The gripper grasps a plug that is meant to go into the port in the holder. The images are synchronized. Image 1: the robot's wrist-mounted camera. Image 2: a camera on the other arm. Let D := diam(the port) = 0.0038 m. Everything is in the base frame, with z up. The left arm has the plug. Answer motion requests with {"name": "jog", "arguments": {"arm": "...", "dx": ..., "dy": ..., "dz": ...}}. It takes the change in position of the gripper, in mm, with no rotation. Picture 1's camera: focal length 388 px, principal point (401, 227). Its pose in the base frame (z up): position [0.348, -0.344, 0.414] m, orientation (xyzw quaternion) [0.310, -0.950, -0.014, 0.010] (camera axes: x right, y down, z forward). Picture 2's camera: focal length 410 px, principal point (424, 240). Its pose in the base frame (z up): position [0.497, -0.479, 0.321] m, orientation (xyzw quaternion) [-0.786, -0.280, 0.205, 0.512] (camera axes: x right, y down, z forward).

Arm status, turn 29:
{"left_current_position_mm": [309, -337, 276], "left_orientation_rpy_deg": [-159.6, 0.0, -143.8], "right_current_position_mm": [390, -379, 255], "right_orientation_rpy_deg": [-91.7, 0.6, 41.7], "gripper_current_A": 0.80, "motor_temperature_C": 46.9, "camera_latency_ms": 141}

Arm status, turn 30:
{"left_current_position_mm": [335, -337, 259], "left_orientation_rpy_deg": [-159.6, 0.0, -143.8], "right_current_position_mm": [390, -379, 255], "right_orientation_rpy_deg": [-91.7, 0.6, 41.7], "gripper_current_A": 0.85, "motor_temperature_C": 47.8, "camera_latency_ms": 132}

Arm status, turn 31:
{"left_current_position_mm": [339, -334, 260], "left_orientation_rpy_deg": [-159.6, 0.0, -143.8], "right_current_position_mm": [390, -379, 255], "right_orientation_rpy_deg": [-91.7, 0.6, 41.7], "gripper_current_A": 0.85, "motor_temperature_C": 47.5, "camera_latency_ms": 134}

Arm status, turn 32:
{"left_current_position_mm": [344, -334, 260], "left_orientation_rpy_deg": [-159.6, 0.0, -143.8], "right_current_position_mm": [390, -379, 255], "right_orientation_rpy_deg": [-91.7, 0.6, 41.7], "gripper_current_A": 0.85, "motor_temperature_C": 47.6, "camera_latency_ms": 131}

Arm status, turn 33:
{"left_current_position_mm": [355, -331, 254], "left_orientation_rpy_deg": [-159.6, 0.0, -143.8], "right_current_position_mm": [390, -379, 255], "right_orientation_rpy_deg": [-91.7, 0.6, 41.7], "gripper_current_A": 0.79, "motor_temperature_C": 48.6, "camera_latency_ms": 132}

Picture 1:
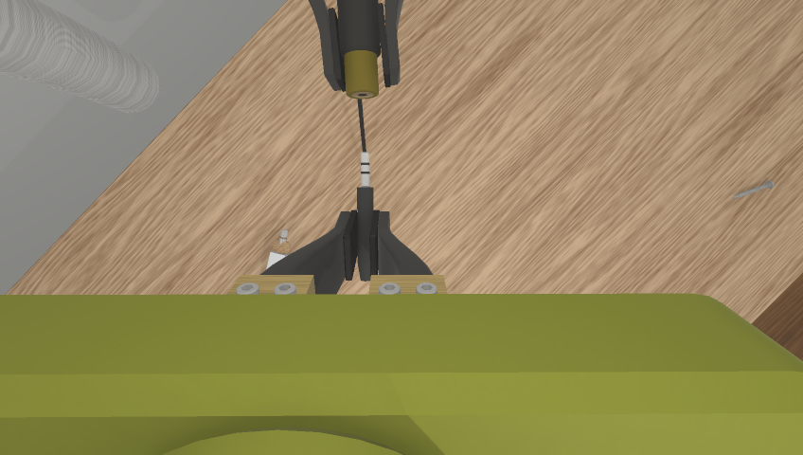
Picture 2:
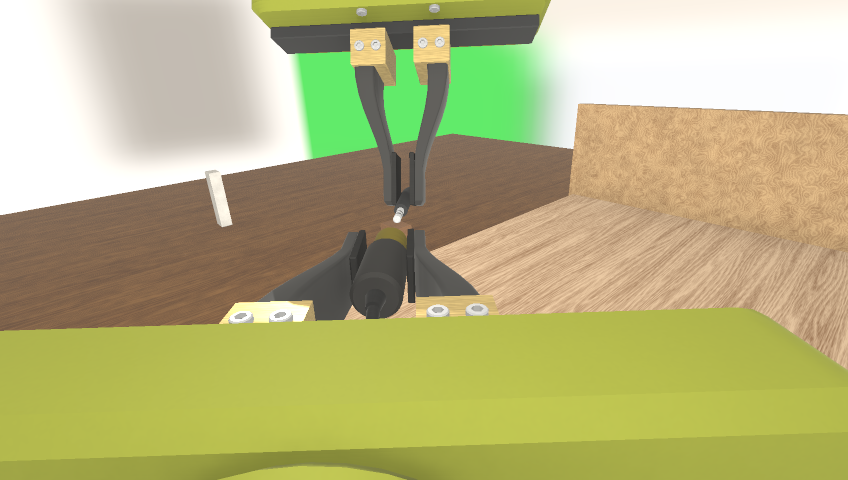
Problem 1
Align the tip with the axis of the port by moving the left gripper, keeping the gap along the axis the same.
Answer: {"name": "jog", "arguments": {"arm": "left", "dx": 0, "dy": 0, "dz": -2}}
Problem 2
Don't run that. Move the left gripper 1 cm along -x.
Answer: {"name": "jog", "arguments": {"arm": "left", "dx": -10, "dy": 0, "dz": 0}}
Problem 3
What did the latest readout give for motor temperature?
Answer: 48.6 C
